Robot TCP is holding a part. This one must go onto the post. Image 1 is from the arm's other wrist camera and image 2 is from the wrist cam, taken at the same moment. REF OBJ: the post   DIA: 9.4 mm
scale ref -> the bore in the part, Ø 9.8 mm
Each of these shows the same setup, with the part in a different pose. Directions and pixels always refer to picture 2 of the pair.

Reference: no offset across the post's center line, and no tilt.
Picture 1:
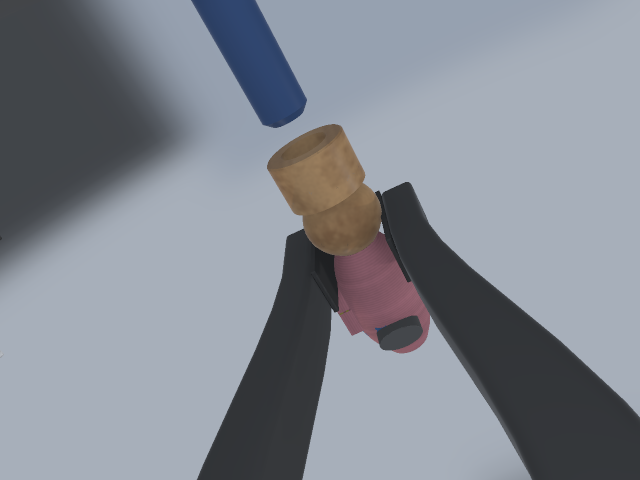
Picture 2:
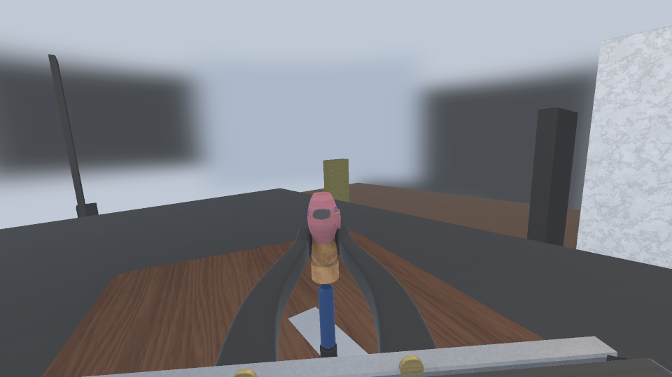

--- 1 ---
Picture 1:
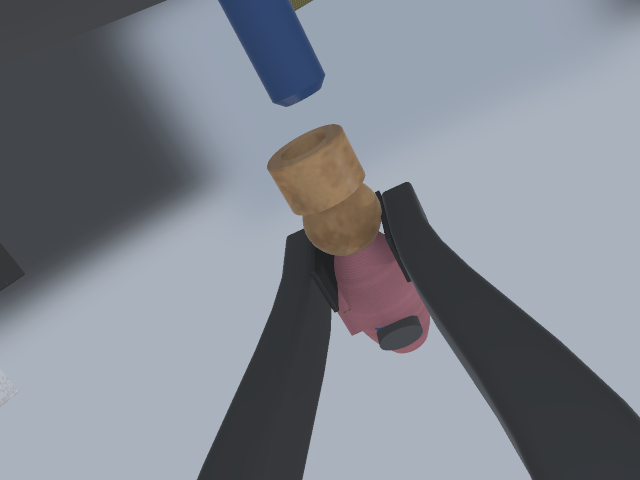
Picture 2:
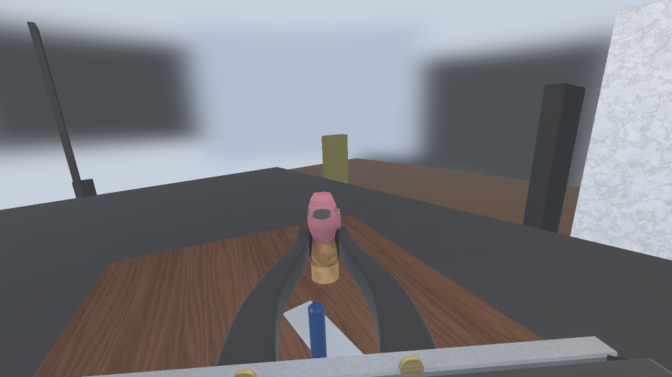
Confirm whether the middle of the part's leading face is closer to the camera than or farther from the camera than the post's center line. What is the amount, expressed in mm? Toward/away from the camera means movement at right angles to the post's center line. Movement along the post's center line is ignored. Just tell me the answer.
13 mm farther
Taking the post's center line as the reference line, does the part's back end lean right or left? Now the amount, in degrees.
0 deg
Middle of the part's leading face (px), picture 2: (325, 277)
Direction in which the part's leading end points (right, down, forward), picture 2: [0.03, 0.99, 0.17]

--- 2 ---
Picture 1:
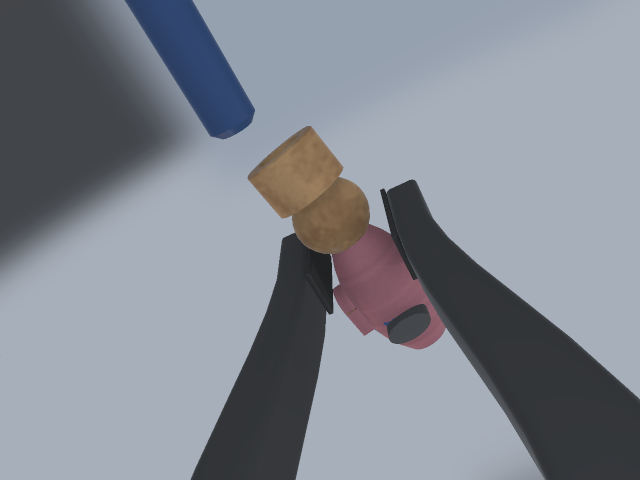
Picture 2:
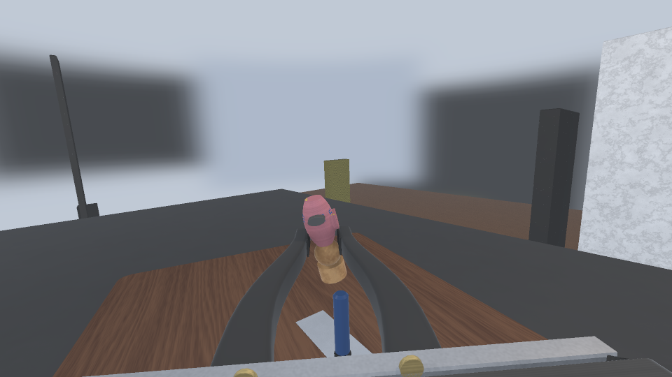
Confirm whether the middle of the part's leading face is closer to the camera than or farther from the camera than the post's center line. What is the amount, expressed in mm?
6 mm farther
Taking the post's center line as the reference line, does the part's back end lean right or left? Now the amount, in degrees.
11 deg left
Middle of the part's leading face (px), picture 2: (334, 275)
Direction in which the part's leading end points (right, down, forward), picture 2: [0.22, 0.93, 0.29]

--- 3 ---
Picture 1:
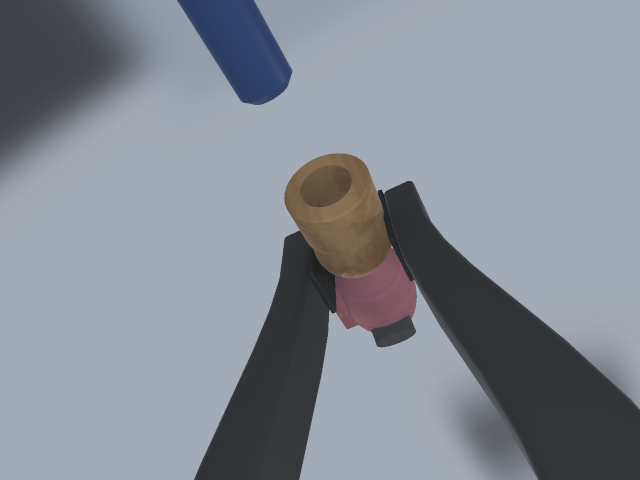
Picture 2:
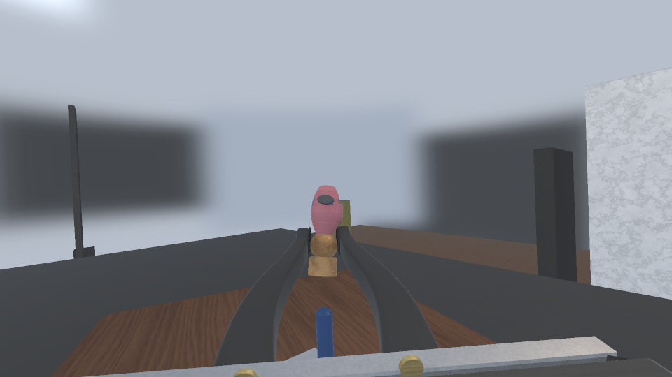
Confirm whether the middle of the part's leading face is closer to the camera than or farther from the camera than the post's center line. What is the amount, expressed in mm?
0 mm
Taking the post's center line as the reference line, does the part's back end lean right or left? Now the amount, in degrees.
6 deg right
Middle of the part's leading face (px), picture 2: (322, 275)
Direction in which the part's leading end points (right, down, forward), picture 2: [-0.05, 0.97, -0.24]
